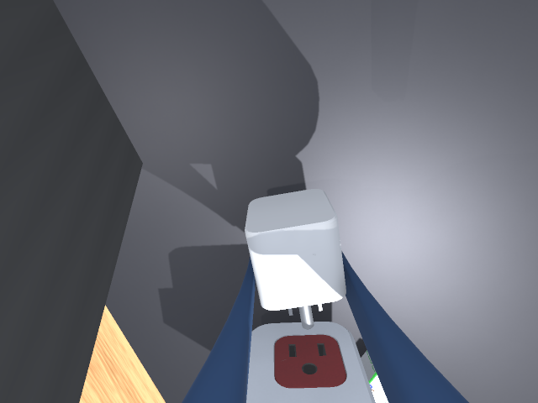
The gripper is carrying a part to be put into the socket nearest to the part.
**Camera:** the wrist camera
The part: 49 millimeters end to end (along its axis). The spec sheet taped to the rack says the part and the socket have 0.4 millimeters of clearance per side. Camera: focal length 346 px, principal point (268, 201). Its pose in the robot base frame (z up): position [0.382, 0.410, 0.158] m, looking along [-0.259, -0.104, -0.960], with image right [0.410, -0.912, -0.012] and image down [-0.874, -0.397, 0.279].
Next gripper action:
Tilt the part's rear end 7° right and 4° away from the camera, pivoting on its tip. Shift the part 3.7 mm toward the camera. Then guide it straight in.
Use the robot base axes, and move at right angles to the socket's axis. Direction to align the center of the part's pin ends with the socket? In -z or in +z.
+z
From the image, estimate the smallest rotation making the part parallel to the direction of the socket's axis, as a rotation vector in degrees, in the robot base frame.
[-1, 3, -7]
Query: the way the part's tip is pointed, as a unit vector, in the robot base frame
[-0.83, -0.56, -0.05]
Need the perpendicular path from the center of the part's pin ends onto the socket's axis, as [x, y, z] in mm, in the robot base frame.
[0.0, 0.0, 3.7]
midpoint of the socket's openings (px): (308, 358)
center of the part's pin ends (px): (306, 316)
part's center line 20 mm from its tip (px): (299, 275)
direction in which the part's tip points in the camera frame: [0.17, 0.93, 0.32]
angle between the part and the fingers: 87°
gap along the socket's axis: 17.6 mm
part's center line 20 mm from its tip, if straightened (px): (305, 273)
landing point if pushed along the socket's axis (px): (307, 352)
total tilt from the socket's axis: 8°
